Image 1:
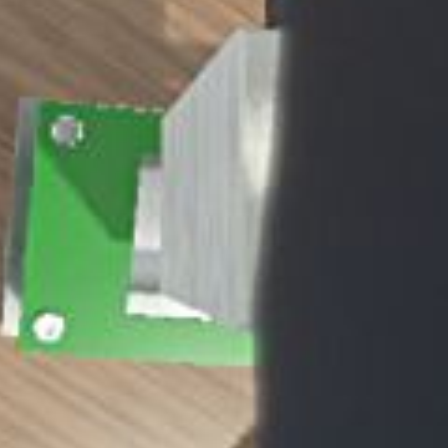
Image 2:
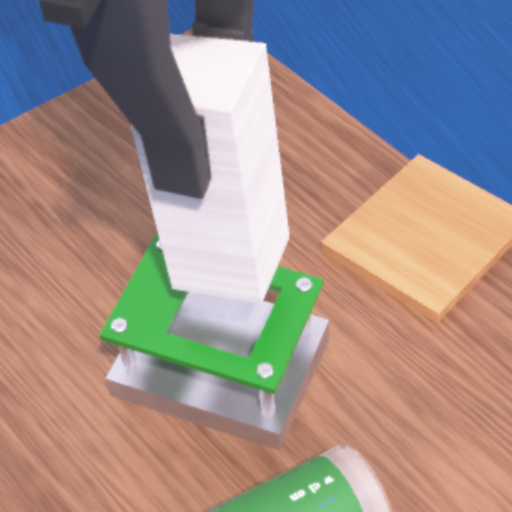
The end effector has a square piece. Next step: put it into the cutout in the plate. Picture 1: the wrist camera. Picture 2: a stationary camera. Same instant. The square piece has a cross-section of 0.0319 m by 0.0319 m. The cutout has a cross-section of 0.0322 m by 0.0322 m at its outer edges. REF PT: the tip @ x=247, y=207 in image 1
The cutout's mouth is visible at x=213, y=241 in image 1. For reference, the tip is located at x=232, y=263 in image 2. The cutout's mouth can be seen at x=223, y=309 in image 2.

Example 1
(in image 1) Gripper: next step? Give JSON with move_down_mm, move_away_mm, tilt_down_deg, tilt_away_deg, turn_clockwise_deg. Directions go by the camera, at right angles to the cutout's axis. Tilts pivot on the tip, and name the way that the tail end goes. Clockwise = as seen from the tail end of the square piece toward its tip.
{"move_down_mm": 8.0, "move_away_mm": 0.3, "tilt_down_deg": 4, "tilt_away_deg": 7, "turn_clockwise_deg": 4}

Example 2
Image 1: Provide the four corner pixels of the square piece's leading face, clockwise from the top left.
x=164, y=123, x=327, y=126, x=326, y=291, x=163, y=291

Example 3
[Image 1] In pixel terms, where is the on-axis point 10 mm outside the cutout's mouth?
x=226, y=246

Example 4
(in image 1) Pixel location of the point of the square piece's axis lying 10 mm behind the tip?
x=258, y=205

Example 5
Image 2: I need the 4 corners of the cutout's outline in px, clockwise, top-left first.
x=199, y=263, x=282, y=287, x=248, y=358, x=163, y=332

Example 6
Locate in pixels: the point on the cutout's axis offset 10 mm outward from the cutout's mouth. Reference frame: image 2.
x=221, y=292

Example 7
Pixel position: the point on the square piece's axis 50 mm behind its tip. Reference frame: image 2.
x=210, y=148

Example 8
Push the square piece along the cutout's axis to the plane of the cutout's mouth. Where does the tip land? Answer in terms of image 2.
x=235, y=293

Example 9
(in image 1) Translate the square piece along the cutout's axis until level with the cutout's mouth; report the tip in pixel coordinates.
x=222, y=202
